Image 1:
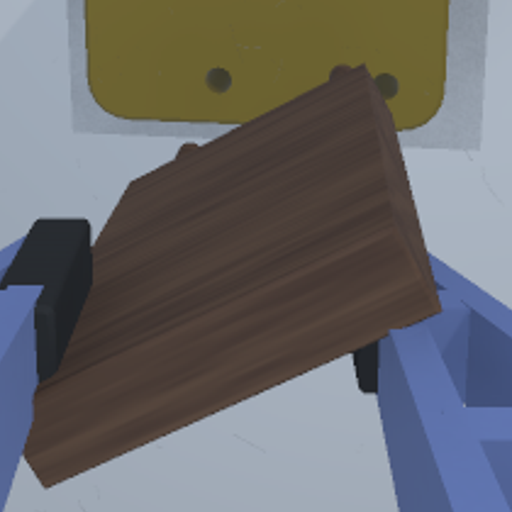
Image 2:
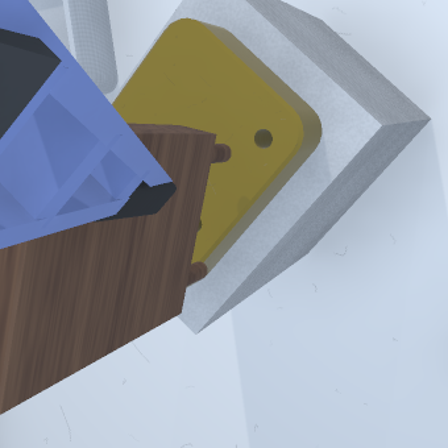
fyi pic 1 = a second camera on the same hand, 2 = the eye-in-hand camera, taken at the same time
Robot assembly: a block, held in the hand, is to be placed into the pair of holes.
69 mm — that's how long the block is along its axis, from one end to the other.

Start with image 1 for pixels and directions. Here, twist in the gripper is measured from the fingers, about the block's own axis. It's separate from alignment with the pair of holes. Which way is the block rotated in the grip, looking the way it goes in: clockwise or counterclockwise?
counterclockwise

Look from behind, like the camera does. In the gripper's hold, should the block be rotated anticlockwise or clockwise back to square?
It should be rotated clockwise by 29 degrees.

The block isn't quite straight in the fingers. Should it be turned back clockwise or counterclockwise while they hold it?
It should be turned back clockwise, 29 degrees.

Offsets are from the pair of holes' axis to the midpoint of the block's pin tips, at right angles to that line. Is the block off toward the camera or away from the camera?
away from the camera

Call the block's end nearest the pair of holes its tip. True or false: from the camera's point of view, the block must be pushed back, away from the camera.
False

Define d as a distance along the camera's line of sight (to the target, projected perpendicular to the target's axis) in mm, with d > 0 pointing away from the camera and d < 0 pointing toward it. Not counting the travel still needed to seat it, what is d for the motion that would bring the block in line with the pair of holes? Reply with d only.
-4.8

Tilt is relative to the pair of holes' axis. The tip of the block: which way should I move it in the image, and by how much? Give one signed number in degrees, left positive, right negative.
-2°

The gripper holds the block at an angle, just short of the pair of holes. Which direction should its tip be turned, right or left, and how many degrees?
Right, 2 degrees

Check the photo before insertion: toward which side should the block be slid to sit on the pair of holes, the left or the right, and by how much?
The right, 4.2 mm

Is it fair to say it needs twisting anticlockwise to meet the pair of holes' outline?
No
